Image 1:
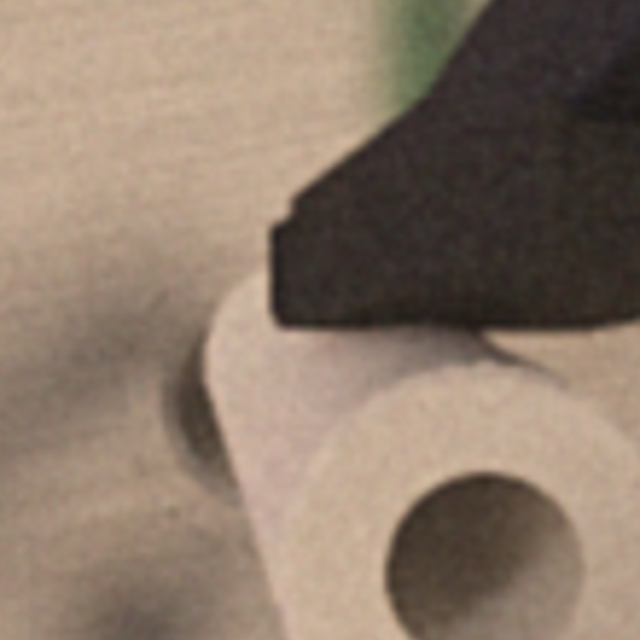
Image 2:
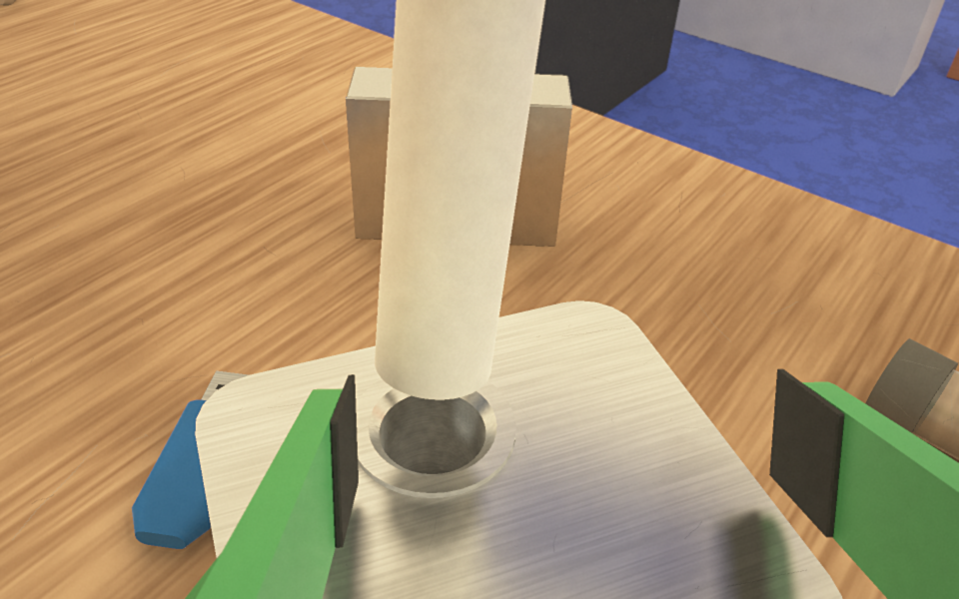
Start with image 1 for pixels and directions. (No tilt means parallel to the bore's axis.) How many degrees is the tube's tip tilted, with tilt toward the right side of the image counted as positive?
6°

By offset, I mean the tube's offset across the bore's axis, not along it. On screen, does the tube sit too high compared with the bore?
Yes

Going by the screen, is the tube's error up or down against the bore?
The error is up on the screen.

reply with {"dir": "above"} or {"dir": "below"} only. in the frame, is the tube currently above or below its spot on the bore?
{"dir": "above"}

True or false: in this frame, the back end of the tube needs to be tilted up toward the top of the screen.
True

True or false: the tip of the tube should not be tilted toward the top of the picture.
True

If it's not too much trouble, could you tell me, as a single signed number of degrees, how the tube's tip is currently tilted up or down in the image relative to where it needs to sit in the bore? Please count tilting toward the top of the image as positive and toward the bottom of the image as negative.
+9°
